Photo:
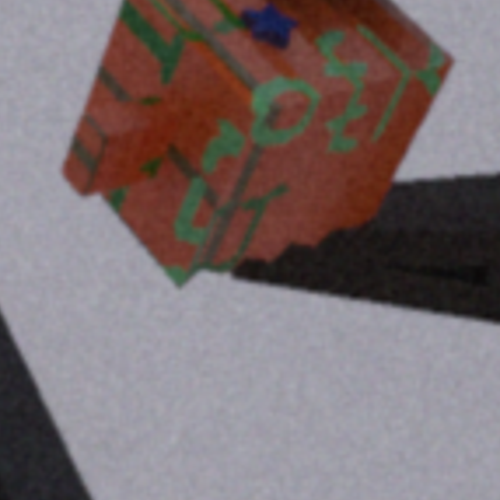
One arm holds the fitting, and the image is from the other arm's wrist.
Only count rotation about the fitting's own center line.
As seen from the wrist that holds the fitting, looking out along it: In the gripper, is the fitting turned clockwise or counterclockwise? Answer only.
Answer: counterclockwise

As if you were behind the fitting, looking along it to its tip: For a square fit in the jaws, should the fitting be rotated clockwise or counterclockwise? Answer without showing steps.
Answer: clockwise
